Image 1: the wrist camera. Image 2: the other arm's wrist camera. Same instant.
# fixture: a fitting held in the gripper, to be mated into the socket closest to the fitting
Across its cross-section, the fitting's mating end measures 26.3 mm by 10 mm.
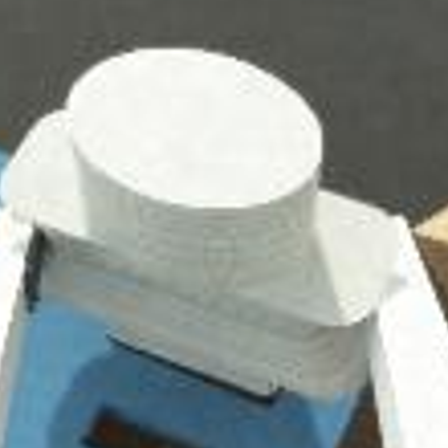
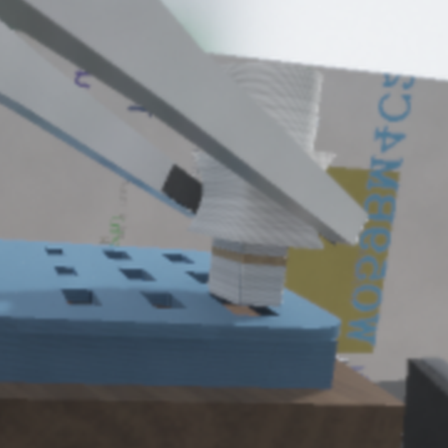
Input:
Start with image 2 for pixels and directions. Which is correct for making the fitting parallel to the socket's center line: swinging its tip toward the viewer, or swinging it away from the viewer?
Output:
Away
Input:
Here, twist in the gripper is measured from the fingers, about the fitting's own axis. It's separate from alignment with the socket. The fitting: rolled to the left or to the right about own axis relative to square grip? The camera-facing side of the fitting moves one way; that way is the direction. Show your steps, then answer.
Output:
Across its tip, its midline runs from (222, 297) to (262, 300)
Square in the fingers, that would run from (226, 298) to (258, 299)
So it's rolled about 24° to the left
Final answer: Left
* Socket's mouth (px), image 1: (202, 346)
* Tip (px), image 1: (202, 342)
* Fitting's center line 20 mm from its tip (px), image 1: (199, 264)
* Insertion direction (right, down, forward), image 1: [-0.03, 0.49, 0.87]
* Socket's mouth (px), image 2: (241, 303)
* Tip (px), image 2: (242, 298)
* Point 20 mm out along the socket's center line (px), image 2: (251, 213)
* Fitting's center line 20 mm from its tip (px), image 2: (251, 208)
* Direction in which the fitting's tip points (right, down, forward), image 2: [-0.09, 0.97, 0.21]
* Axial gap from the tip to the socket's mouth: 1.1 mm
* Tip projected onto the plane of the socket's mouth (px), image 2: (242, 303)
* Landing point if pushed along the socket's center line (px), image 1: (202, 345)
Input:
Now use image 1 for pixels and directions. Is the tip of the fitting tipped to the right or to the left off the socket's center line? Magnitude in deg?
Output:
3 degrees right
